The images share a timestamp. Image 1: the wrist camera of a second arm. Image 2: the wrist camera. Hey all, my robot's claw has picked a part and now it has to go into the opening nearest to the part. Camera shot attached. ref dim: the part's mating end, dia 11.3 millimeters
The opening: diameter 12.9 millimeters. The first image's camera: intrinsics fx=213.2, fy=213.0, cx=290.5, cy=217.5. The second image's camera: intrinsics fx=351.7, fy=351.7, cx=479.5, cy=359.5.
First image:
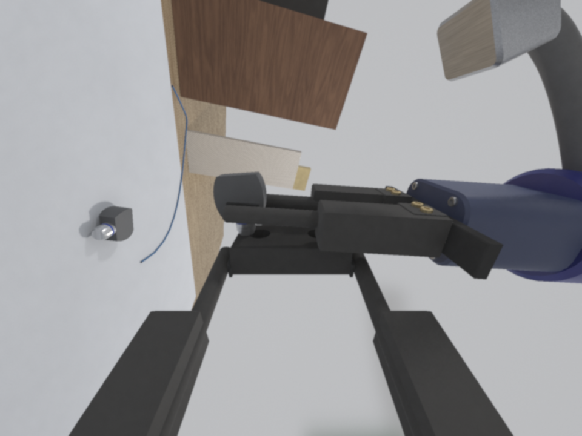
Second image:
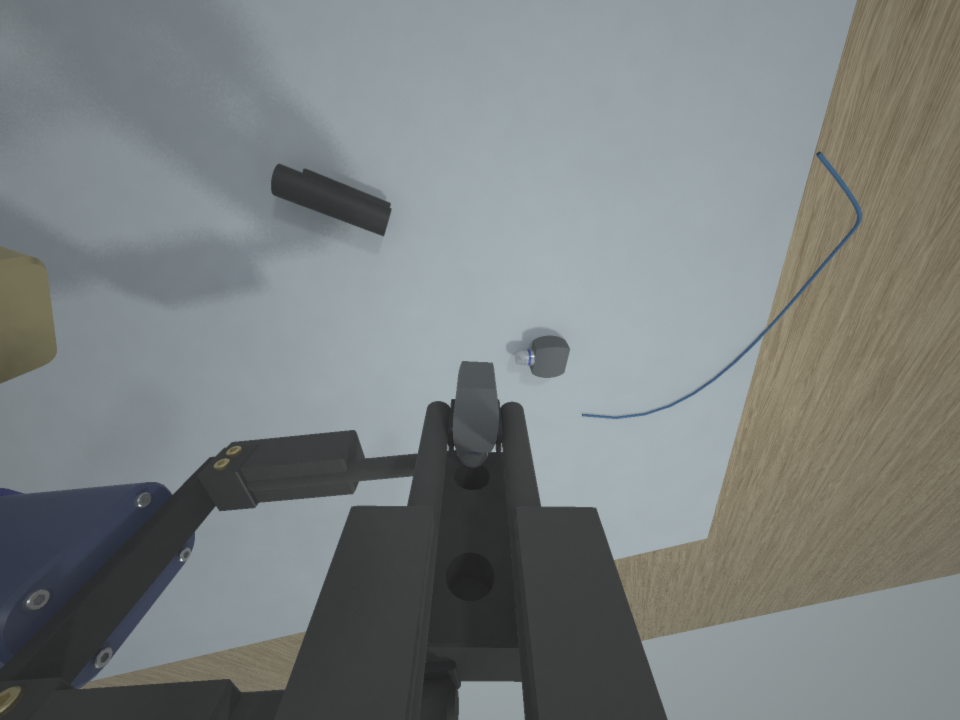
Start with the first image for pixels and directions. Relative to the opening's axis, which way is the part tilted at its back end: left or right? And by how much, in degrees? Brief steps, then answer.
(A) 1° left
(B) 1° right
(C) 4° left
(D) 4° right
Tip at [247, 233]
30 mm back along its center line: [239, 183]
If it were straight, that would be at [243, 183]
The difference has a component of 3.4 px left
At about 1.83 px/mm, that's 3.4 / 1.83 = 1.9 mm
Its back end leans asin(1.9 / 30) = 4° that way, so its tip points right
Answer: C
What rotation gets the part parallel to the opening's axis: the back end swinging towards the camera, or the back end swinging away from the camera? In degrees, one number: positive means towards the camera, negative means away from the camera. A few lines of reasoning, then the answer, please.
If it were straight, the part would be seen about 66° from end-on
It's seen about 68° from end-on
Its back end leans 68 - 66 = 2° away from the camera, so its tip points towards the camera
Answer: 2
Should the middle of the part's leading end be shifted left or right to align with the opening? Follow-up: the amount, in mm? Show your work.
Tip at [247, 233], opening at [259, 233]
Gap along the axis ≈ 0.5 mm
Pushed straight in, it lands at [247, 233]
Its miss has a component of 12.7 px left
Scale that way ≈ 1.67 px/mm
Offset = 12.7 / 1.67 = 7.6 mm
Answer: right, 7.6 mm
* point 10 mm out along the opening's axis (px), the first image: [259, 218]
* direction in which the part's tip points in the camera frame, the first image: [0.07, 0.94, 0.33]
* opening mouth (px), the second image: [472, 476]
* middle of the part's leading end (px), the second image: [472, 459]
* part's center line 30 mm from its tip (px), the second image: [476, 388]
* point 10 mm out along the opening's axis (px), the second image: [472, 454]
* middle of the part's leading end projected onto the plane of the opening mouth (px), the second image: [472, 460]
